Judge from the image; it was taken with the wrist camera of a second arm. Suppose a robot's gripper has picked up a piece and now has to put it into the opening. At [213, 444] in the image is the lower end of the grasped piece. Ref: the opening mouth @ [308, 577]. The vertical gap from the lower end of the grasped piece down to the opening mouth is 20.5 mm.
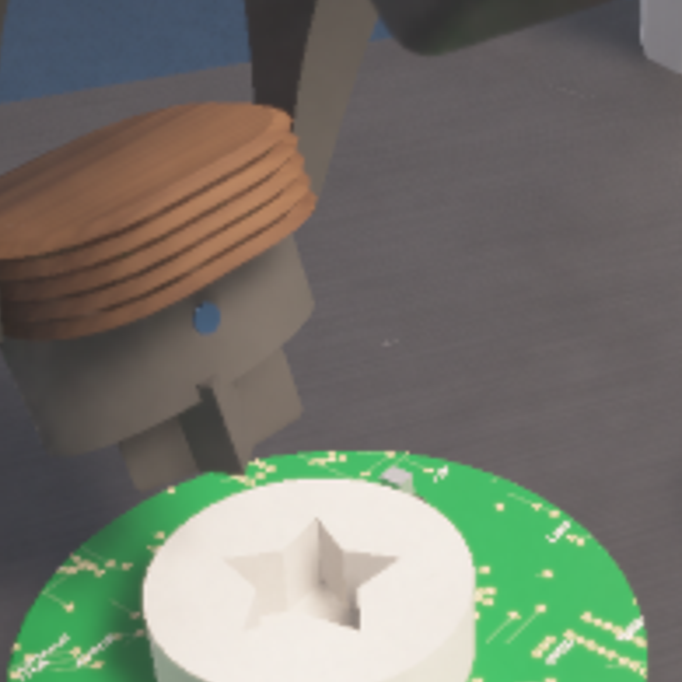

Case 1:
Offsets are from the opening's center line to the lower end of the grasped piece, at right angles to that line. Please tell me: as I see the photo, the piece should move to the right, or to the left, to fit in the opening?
To the right
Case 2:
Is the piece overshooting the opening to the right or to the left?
left
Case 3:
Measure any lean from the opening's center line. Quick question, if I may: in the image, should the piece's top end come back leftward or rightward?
It should come back 12° rightward.
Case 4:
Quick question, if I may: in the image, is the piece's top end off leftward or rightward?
It is off 12° leftward.
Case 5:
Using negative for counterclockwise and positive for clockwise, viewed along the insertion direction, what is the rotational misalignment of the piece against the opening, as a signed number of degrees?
+6°
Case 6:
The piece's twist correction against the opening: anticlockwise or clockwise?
The twist correction is anticlockwise.
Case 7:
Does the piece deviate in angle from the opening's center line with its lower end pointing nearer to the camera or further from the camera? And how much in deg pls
nearer, 8°
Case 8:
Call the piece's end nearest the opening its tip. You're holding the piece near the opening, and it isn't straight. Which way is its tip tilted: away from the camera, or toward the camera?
toward
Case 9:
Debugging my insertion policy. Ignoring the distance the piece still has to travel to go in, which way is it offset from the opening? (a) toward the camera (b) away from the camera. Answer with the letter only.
b
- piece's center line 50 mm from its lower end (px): [116, 187]
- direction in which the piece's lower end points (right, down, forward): [0.26, 0.85, 0.46]
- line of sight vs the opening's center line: 49°
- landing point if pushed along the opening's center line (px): [226, 533]
